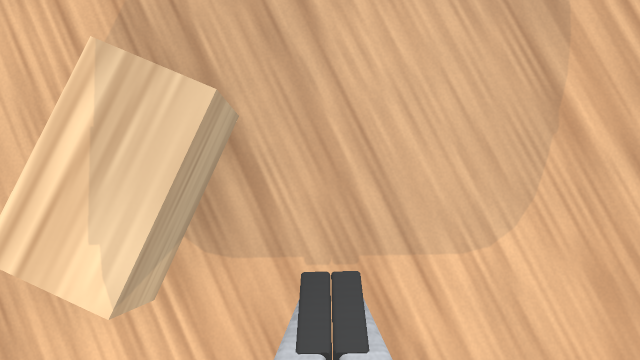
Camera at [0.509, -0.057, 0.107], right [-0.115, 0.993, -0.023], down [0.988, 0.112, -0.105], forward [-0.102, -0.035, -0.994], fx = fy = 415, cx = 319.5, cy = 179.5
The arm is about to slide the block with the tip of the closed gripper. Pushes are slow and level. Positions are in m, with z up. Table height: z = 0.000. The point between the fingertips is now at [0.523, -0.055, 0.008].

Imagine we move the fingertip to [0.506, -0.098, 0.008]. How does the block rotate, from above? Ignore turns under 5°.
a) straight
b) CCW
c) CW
a

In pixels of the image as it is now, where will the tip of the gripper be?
[159, 191]
